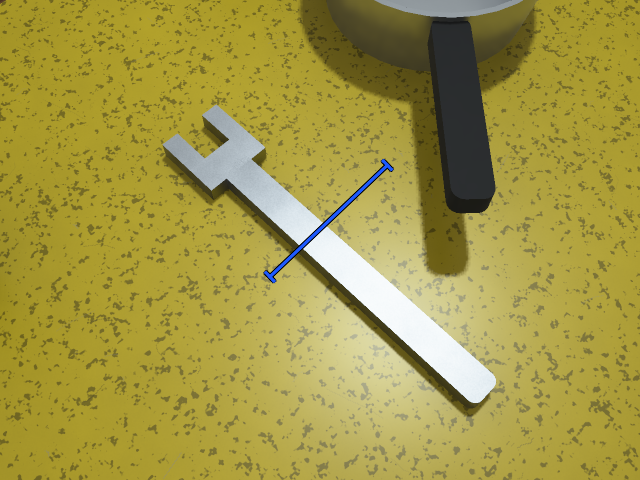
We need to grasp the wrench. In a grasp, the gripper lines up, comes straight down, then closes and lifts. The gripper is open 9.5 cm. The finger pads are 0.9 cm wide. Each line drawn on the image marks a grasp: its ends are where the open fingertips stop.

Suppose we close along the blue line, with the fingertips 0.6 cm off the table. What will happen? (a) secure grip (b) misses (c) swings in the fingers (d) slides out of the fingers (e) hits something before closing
a
